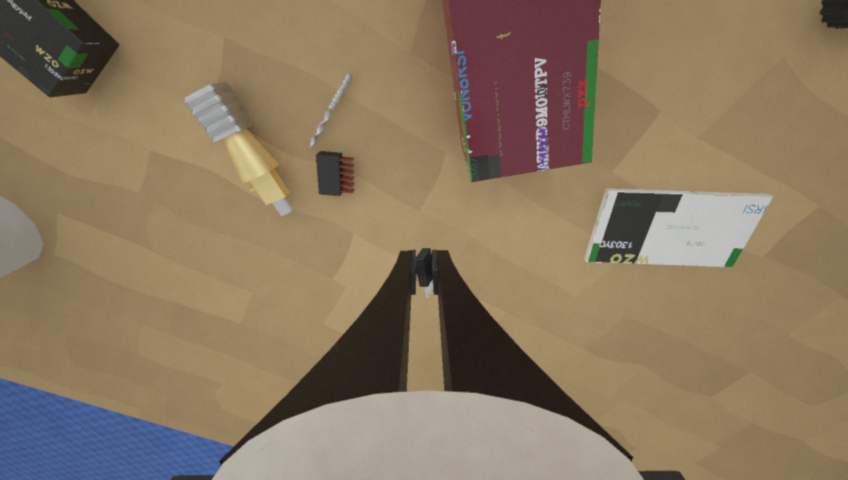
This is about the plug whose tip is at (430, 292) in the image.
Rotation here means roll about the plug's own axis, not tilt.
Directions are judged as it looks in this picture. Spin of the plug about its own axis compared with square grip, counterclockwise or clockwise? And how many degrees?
20° clockwise

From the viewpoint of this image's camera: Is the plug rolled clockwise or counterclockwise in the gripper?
clockwise

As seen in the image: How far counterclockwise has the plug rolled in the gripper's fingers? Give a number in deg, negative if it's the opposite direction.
-20

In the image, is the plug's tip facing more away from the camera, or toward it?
away
